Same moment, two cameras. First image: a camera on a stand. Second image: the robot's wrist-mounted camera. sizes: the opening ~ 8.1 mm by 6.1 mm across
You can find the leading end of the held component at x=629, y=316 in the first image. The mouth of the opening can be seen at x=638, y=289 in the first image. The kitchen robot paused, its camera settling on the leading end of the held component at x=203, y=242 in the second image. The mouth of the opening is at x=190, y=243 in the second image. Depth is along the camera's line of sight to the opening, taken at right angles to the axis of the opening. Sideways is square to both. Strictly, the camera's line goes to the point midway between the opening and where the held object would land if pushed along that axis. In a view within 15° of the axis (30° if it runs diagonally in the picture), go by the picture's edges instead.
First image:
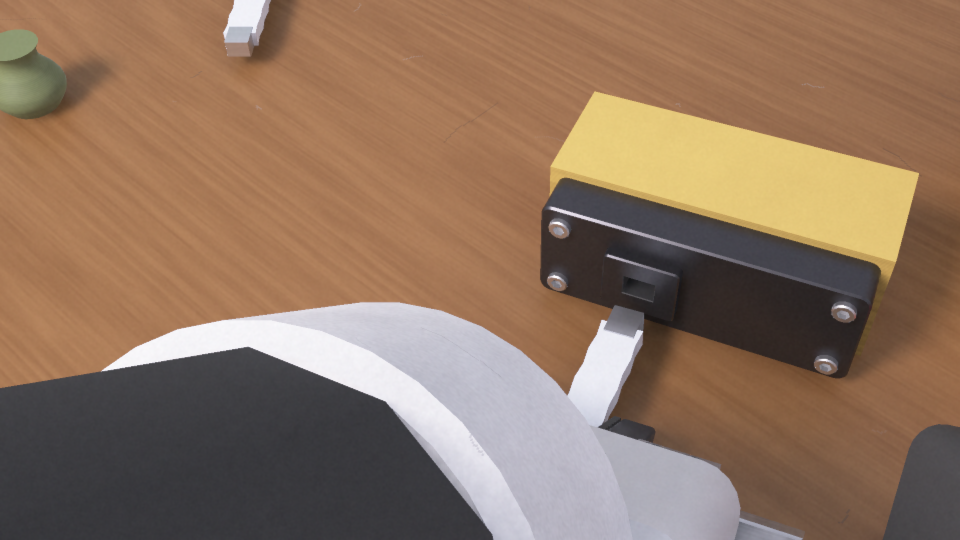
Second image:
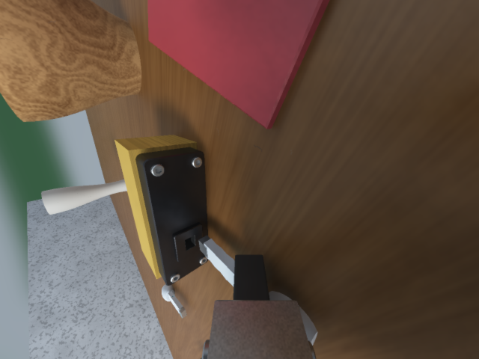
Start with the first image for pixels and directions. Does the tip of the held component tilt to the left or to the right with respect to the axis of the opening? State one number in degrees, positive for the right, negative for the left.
0.0

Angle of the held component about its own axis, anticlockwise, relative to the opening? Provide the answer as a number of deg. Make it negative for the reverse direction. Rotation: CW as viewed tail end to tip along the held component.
+3.1

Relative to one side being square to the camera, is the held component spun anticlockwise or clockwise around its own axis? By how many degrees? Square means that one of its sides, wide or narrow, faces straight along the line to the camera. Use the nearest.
14.5° anticlockwise

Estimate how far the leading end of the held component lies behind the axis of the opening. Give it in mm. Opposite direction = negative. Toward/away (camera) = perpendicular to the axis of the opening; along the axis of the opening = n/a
+6.4
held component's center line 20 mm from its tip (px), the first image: x=602, y=374
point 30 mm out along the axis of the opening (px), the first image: x=597, y=378
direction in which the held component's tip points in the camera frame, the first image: [0.41, -0.68, 0.61]
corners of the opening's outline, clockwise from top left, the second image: x=185, y=240, x=194, y=235, x=195, y=245, x=186, y=250
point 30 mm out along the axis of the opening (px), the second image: x=220, y=277
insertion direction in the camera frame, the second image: [-0.68, -0.31, 0.67]
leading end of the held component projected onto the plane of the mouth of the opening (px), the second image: x=199, y=238
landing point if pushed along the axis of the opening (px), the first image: x=634, y=305
